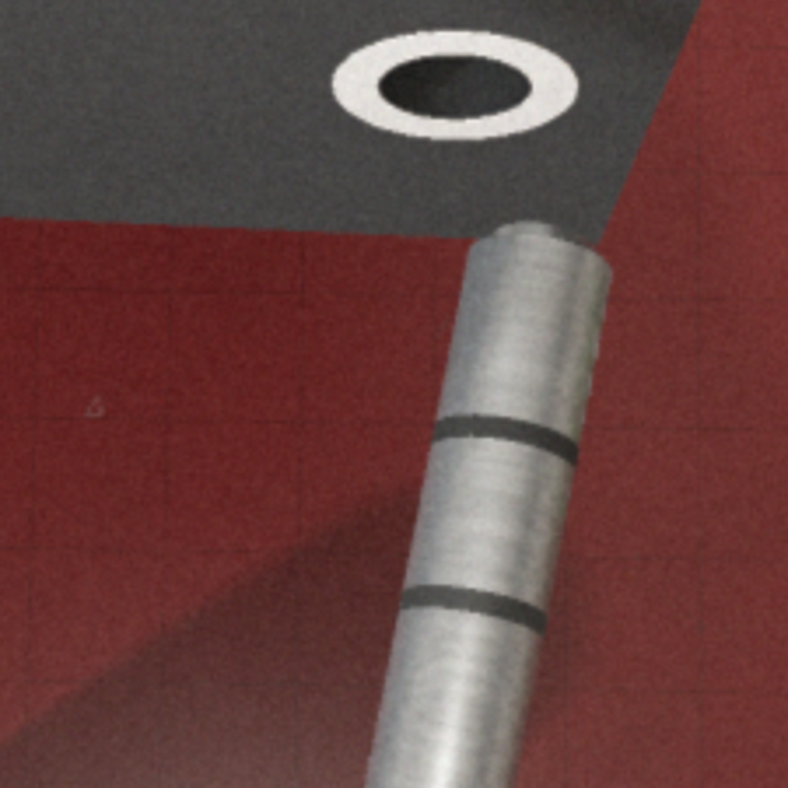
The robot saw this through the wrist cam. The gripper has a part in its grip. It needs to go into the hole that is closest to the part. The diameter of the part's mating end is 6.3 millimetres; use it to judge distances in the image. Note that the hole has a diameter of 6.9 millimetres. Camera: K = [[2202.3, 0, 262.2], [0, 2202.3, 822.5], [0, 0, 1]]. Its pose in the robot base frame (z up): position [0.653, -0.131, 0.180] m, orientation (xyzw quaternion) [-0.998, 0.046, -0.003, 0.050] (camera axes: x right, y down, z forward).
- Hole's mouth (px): (454, 87)
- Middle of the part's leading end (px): (544, 243)
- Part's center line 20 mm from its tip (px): (459, 684)
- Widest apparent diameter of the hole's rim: 155 px
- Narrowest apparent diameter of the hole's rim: 67 px
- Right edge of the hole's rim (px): (532, 87)
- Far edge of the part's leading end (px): (542, 262)
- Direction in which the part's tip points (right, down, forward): [0.19, -0.97, 0.11]
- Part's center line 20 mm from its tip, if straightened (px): (528, 693)
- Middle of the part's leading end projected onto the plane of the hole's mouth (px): (549, 92)

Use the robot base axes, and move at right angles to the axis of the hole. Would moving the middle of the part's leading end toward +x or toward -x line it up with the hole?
-x

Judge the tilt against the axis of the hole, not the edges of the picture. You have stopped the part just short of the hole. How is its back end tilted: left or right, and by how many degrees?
Left, 8°

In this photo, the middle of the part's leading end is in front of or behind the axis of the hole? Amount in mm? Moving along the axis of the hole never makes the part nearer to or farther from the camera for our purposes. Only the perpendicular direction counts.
0 mm

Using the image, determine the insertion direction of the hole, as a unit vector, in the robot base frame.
[0.14, 0.99, 0.00]

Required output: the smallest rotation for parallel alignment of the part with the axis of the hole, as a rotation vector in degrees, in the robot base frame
[1, 0, 9]

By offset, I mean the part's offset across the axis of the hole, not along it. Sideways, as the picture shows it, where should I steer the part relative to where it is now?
Further left

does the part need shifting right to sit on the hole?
no
